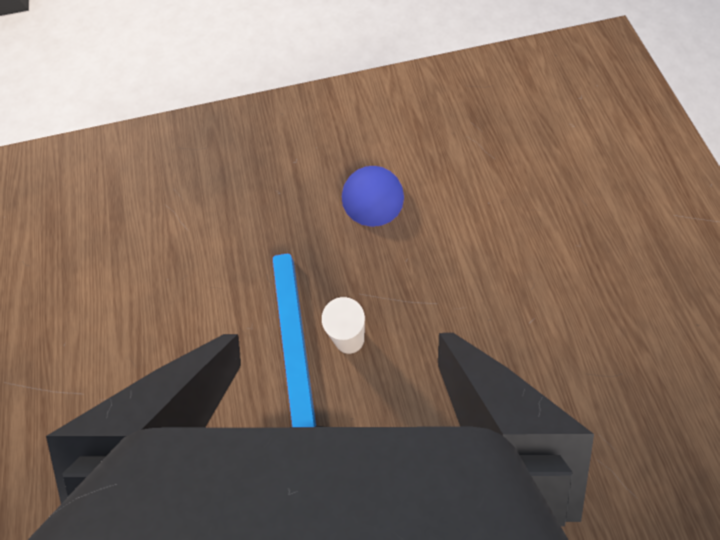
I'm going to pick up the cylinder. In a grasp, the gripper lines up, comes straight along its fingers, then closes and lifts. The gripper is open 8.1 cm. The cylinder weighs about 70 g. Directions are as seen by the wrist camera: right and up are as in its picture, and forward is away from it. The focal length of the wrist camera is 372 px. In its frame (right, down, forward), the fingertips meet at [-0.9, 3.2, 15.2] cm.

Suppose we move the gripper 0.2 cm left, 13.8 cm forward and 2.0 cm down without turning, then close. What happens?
It's held firmly, and lifts cleanly.
